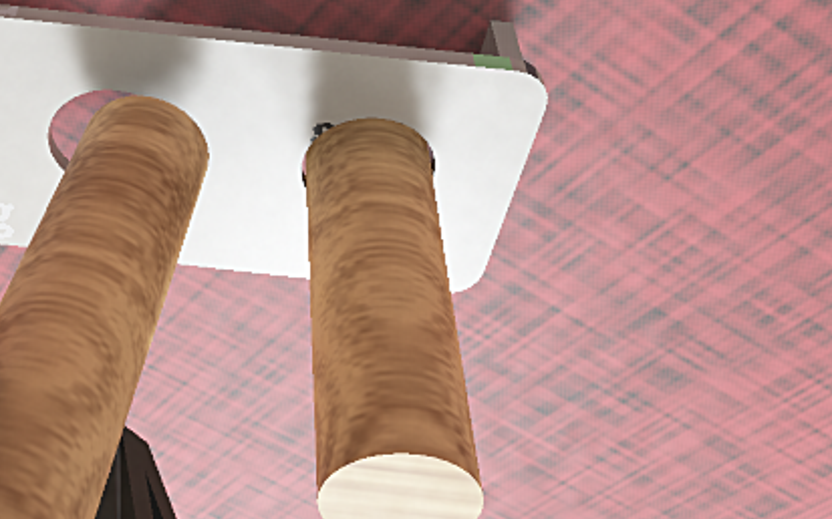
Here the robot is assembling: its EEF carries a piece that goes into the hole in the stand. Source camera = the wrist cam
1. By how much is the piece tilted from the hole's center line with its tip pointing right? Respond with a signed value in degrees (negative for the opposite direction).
9
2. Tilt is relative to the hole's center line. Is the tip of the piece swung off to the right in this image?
Yes.
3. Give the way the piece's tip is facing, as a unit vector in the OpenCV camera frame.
[0.25, -0.57, 0.79]
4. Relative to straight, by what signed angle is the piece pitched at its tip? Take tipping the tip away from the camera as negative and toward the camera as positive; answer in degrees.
-5°
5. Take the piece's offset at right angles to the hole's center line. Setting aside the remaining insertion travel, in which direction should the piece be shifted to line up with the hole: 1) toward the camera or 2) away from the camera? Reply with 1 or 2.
2
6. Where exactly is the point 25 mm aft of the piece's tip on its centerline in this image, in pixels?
[96, 273]
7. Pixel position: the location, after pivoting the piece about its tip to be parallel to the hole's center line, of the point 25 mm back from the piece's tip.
[129, 293]
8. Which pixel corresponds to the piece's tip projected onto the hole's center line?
[107, 174]
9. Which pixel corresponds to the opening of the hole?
[112, 142]
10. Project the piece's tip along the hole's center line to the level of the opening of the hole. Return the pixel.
[149, 119]
